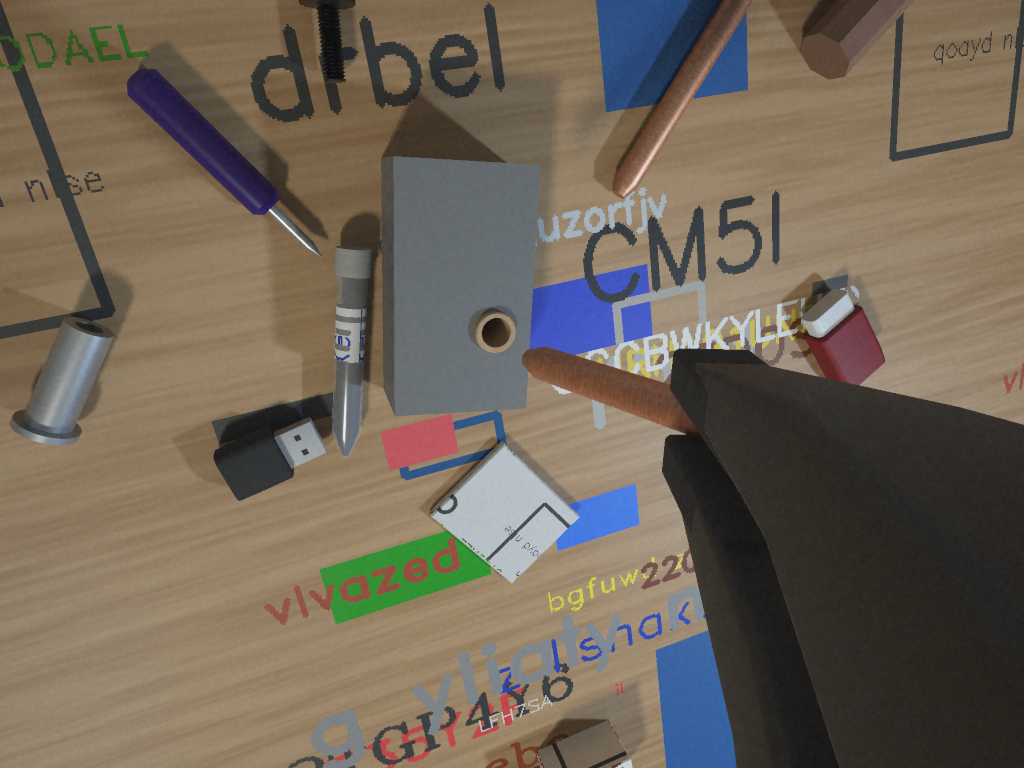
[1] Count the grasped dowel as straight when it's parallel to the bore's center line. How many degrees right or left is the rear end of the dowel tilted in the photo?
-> 21° right.
